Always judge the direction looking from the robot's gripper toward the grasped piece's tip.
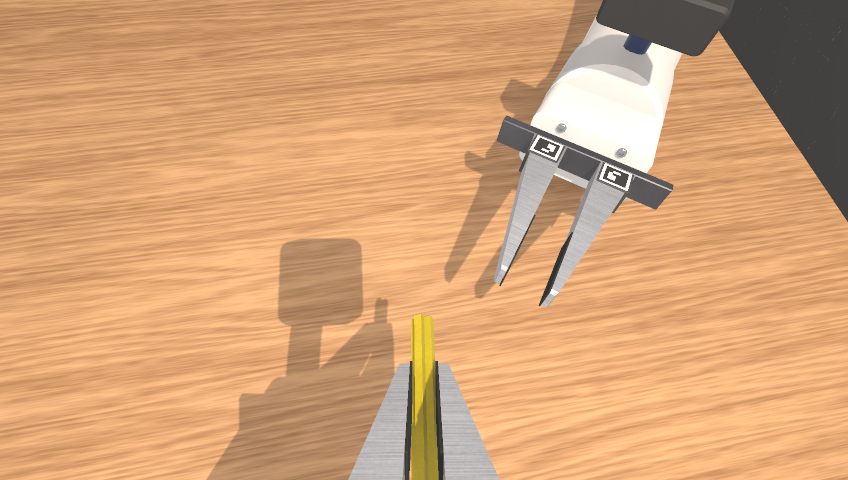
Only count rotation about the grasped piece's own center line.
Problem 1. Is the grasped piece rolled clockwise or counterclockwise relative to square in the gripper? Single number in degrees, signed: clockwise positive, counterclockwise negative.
-25
